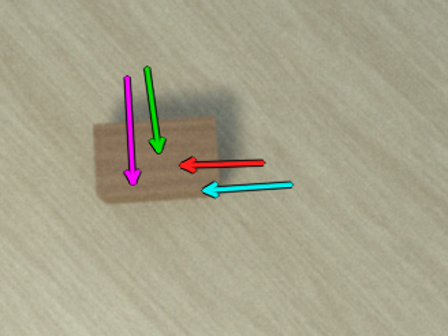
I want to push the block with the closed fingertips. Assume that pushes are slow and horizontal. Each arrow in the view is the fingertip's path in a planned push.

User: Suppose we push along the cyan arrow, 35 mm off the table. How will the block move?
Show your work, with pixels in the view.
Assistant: The push goes from (290, 184) to (205, 190).
In the view, it goes mostly left.
The center of mass is at (158, 162). Projected to the push's height, it's at (157, 158).
The push's line passes below the center of mass.
Pushing left, below the center of mass, turns it clockwise.
Answer: It slides, and turns clockwise by about 15° (seen from above).
